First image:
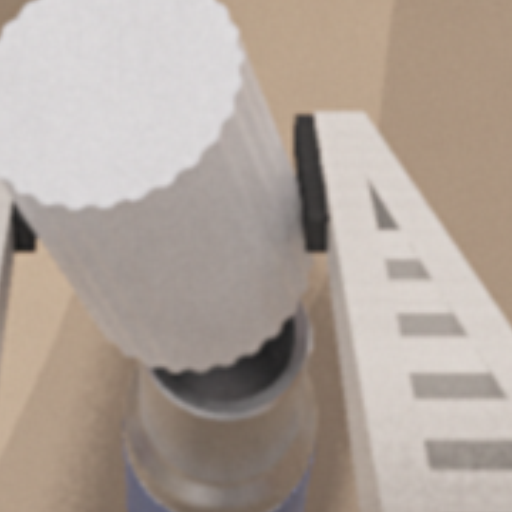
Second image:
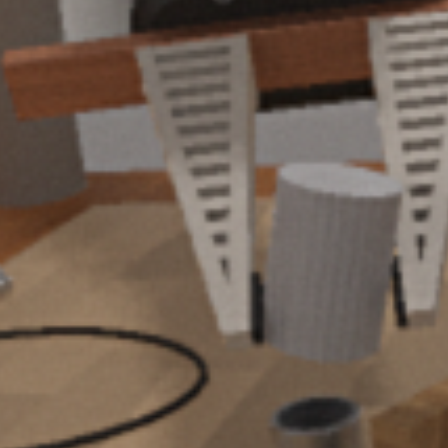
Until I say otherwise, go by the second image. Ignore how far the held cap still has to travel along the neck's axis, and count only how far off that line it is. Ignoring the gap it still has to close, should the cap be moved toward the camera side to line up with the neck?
No

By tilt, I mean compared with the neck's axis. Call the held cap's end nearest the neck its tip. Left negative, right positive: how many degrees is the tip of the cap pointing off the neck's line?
-14.6°

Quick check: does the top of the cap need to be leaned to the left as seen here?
Yes.

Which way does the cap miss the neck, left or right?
right
